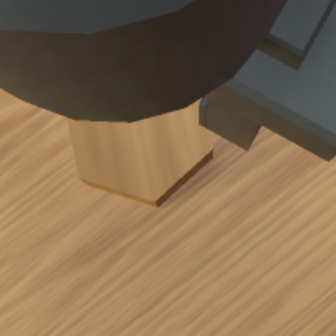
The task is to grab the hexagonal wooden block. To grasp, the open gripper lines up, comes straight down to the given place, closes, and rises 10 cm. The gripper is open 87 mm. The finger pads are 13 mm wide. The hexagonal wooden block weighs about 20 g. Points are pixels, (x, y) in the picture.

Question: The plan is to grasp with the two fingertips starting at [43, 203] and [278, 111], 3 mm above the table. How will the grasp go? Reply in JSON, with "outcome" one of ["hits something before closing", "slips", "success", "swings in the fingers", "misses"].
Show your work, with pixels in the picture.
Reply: Way in: clear.
The fingers overlap it by 16 mm from their tips.
Width at the pads: 45 mm
Once gripped, the pads press on it head-on.
Weight: about 20 g
Center of mass: [140, 131], 10 mm horizontally from the middle of where it's gripped
The pads can hold that.
Answer: {"outcome": "success"}
